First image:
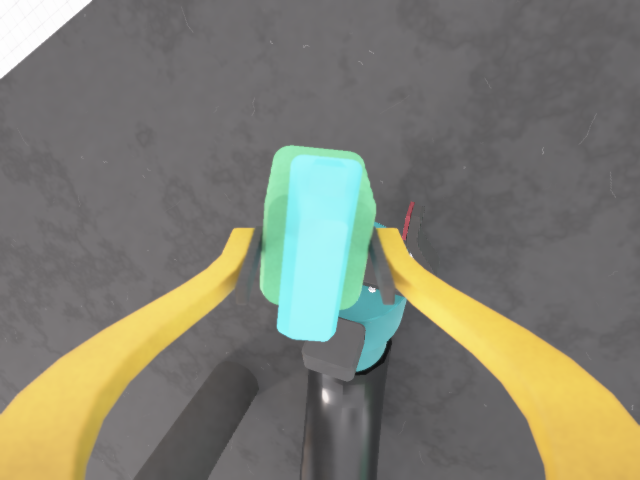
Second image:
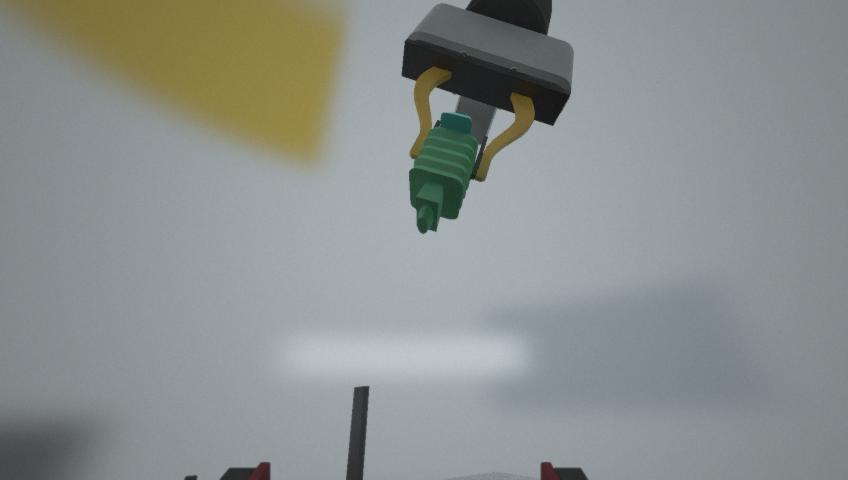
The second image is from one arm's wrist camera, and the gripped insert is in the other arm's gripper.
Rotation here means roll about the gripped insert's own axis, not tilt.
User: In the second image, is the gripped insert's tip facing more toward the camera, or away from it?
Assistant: toward
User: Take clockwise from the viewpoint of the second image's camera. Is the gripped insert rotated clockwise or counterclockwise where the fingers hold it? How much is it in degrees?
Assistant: counterclockwise, 6 deg
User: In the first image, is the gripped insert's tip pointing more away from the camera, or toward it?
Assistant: away
